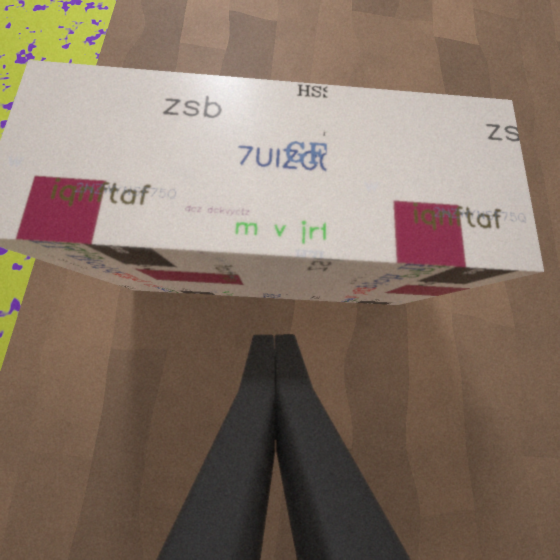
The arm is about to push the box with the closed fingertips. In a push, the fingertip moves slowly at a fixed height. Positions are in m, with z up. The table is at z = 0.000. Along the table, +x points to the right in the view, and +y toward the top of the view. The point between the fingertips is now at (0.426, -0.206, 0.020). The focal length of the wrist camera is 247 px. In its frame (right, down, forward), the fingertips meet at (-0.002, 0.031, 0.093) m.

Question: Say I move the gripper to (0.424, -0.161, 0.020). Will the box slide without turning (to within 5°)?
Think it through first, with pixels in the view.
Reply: The push goes from (274, 362) to (268, 249).
In the view, it goes mostly up.
The center of mass is at (271, 221). Projected to the push's height, it's at (270, 234).
The push's line passes through the center of mass.
Pushing up, through the center of mass, slides it with almost no turn.
Answer: Yes

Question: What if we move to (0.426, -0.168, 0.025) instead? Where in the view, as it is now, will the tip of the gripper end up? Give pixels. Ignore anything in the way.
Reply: (274, 262)

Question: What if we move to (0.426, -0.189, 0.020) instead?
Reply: (274, 318)

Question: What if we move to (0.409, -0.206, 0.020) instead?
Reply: (229, 362)

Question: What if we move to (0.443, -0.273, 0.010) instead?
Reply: (317, 551)
